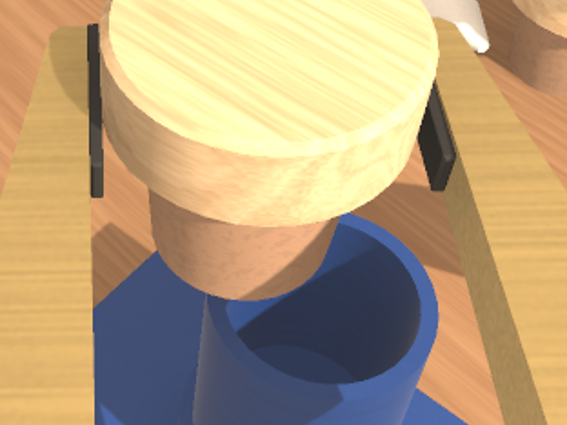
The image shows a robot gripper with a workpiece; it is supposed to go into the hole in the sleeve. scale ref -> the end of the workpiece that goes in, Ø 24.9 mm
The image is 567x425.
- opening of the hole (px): (320, 297)
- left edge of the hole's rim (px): (224, 276)
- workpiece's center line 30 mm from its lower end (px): (262, 57)
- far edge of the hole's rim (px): (332, 221)
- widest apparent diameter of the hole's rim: 201 px
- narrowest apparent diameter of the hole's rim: 160 px
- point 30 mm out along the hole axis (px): (357, 149)
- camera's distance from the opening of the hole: 15.4 cm
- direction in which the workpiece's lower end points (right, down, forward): [0.04, 0.68, 0.73]
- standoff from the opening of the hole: 11.0 mm
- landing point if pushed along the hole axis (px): (232, 275)
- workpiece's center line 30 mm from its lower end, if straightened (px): (262, 58)
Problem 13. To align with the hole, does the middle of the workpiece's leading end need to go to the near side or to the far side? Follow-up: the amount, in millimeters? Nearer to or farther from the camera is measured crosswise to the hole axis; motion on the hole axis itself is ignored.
near side, 0.4 mm
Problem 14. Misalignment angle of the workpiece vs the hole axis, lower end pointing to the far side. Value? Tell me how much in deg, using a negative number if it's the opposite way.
0
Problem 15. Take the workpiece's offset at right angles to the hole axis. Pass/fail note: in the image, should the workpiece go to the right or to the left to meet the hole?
To the right
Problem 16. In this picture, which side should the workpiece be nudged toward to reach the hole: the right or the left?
It should be nudged toward the right.
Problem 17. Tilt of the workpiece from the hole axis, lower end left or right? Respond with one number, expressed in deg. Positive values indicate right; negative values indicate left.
0
